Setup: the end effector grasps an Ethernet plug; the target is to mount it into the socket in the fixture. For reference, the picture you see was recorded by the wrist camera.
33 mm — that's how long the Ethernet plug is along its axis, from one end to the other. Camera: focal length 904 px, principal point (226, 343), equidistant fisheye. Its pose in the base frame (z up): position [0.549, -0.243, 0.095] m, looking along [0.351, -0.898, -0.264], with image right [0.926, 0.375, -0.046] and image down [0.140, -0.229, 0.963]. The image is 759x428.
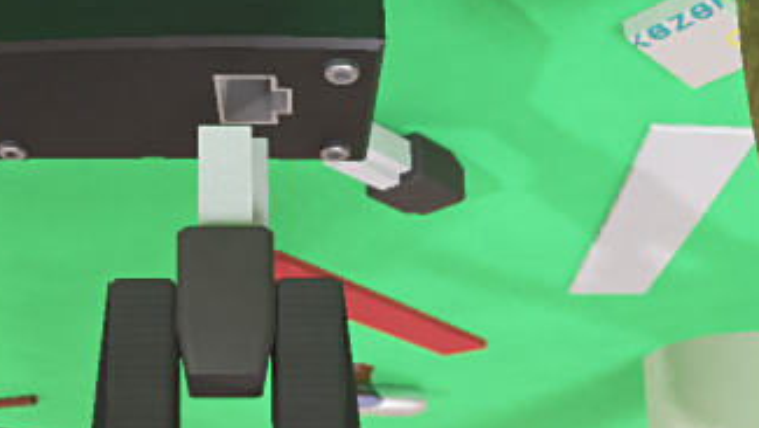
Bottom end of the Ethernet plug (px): (224, 145)
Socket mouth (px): (246, 100)
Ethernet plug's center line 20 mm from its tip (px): (225, 286)
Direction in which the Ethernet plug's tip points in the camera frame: [0.00, -0.96, 0.28]
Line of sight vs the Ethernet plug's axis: 61°
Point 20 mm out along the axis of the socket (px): (241, 228)
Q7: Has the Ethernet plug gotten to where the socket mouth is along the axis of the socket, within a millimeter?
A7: No
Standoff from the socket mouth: 10.0 mm
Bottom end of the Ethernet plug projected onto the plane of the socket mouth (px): (228, 82)
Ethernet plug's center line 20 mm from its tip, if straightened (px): (217, 286)
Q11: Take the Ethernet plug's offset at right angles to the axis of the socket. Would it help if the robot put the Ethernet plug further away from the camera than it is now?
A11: Yes
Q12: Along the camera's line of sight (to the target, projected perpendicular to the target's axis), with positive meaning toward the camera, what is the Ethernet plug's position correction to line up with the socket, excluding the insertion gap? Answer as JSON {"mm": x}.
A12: {"mm": -4.5}
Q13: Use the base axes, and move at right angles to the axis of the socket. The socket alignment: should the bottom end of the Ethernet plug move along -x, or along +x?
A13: +x
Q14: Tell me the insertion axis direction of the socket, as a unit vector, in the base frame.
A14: [0.00, 0.00, -1.00]
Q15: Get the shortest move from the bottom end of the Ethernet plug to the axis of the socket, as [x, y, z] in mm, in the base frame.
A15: [4.2, -3.2, 0.0]
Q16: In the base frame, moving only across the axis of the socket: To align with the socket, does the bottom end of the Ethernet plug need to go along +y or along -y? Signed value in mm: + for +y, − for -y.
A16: -3.2
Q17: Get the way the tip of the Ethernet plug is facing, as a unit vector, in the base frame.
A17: [-0.04, -0.04, -1.00]
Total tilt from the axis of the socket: 3°
